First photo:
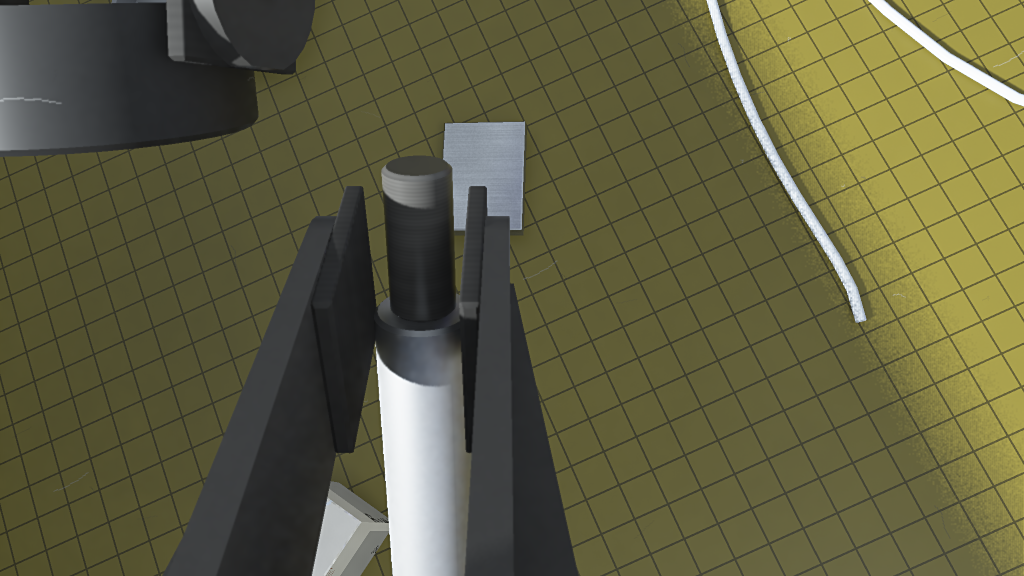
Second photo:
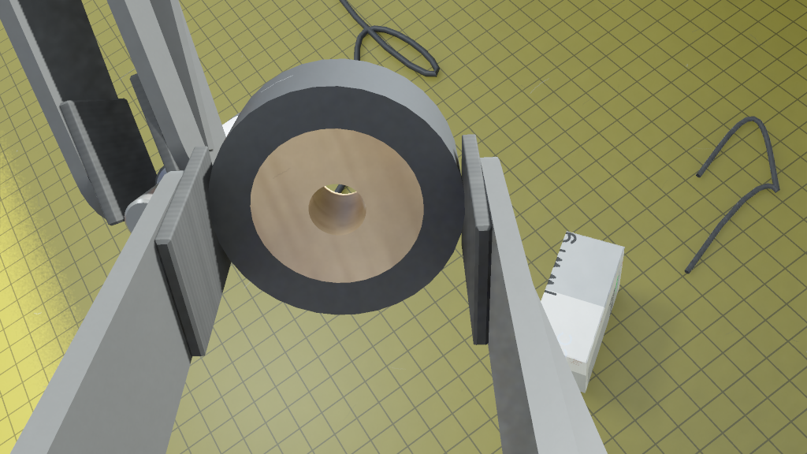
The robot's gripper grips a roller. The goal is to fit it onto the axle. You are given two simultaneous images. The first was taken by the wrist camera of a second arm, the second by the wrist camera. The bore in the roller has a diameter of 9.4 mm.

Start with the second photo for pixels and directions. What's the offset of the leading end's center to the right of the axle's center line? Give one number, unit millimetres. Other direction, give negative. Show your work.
Leading end at (343, 170), axle at (145, 222)
Gap along the axis ≈ 3.6 mm
Pushed straight on, it lands at (346, 165)
Its miss has a component of 206.1 px to the right
Scale that way ≈ 5.12 px/mm
Offset = 206.1 / 5.12 = 40.3 mm
Final answer: +40.3
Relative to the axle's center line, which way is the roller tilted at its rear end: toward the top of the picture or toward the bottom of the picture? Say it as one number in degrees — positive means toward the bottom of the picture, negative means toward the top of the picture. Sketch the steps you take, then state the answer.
Leading end at (343, 170)
10 mm back along its center line: (339, 194)
If it were straight, that would be at (334, 186)
The difference has a component of 8.1 px toward the bottom of the picture
At about 5.63 px/mm, that's 8.1 / 5.63 = 1.4 mm
Its rear end leans asin(1.4 / 10) = 8° that way, so its leading end points toward the top of the picture
Final answer: +8
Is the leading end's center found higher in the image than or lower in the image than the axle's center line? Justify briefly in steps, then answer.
Leading end at (343, 170), axle at (145, 222)
Gap along the axis ≈ 3.6 mm
Pushed straight on, it lands at (346, 165)
Its miss has a component of 61.5 px toward the top of the picture
Scale that way ≈ 4.99 px/mm
Offset = 61.5 / 4.99 = 12.3 mm
Final answer: Higher
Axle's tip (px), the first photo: (416, 165)
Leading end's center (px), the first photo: (93, 131)
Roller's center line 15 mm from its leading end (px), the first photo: (74, 11)
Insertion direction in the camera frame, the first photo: [0.00, 0.89, 0.45]
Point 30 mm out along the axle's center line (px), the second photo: (67, 286)
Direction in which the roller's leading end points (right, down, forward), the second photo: [-0.01, -0.48, 0.88]
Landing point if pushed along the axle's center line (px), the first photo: (98, 158)
